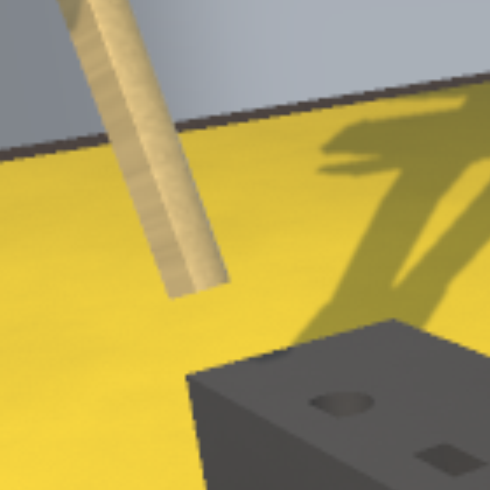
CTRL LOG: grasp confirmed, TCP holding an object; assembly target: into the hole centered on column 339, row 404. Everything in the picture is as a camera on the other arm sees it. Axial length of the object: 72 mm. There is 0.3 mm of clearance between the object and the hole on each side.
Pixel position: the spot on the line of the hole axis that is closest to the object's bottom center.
[326, 296]
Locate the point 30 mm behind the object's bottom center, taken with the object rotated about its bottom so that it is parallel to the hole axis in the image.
[155, 36]
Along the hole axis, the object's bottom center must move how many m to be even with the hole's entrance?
0.0142 m
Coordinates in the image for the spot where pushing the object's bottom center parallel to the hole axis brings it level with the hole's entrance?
[216, 397]
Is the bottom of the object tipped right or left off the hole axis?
Right
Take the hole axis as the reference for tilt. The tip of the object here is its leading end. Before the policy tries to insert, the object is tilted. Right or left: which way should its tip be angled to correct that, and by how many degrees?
Left, 11 degrees
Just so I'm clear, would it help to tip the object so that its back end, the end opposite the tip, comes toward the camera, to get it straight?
Yes
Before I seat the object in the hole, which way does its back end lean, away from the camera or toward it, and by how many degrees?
Away from the camera, by 14 degrees.
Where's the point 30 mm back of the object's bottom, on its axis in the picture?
[108, 45]
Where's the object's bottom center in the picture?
[198, 291]
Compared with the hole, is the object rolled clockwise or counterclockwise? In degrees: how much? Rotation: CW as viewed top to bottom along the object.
Counterclockwise, 9 deg
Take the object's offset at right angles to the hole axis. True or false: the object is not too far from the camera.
False
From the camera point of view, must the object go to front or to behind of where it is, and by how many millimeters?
To front, 7.6 mm
